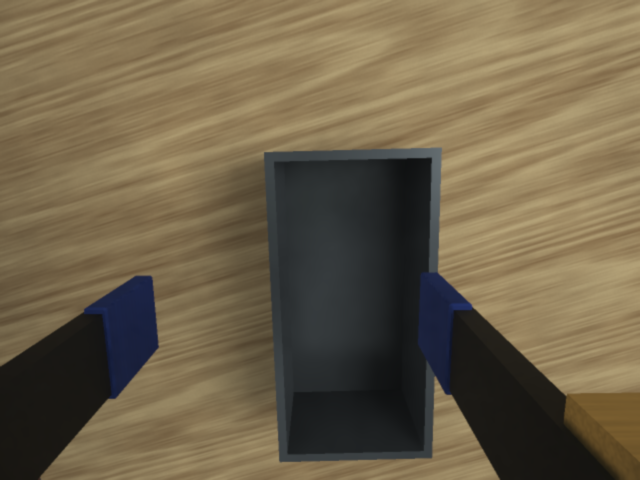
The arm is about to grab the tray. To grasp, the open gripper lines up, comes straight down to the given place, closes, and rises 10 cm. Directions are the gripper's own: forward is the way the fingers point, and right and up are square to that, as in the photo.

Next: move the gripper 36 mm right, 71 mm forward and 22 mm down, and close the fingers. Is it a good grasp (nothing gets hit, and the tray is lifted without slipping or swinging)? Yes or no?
No

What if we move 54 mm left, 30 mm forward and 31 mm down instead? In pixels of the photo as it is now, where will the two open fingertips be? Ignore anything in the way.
(57, 359) and (264, 357)

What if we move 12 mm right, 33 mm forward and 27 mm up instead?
(215, 215) and (432, 212)
